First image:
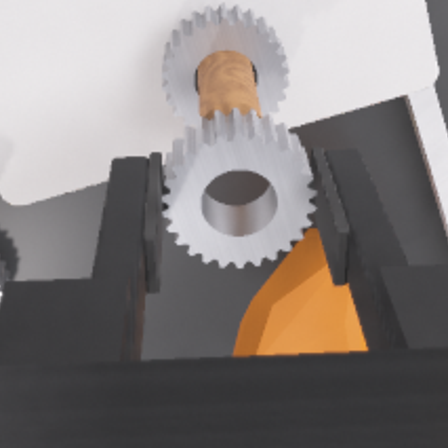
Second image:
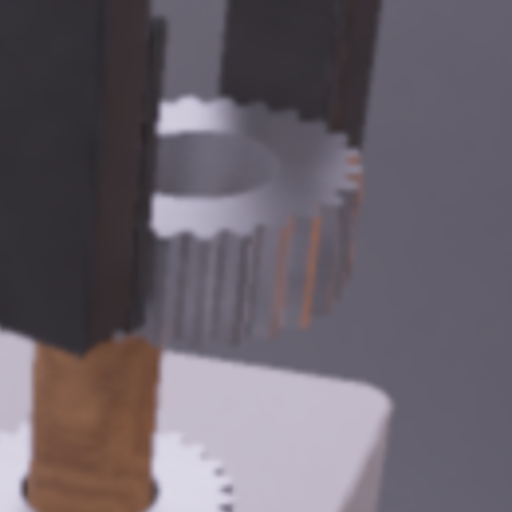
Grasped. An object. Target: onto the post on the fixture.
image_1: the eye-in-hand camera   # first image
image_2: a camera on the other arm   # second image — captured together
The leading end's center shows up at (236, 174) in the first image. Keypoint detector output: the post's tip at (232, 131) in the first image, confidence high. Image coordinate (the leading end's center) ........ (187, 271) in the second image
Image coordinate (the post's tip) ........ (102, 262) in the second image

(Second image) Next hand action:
Move the object 8.0 mm left and 4.1 mm away from the camera. Then push it straight on.
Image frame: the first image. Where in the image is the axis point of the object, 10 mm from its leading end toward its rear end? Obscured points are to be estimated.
(238, 200)
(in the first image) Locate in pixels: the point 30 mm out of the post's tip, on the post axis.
(242, 212)
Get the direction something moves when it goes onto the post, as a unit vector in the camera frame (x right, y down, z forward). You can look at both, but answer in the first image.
[-0.05, -0.42, 0.90]
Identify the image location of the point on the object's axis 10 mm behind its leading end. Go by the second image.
(195, 175)
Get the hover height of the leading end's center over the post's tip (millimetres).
1.3 mm
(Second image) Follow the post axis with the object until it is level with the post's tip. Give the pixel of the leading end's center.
(186, 284)
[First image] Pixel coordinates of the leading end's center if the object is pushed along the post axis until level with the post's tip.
(235, 171)
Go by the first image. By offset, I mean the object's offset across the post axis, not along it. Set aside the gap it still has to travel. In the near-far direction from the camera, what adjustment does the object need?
Move it nearer the camera.
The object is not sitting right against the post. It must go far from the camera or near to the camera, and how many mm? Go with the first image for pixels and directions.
Near to the camera, by 9.0 mm.
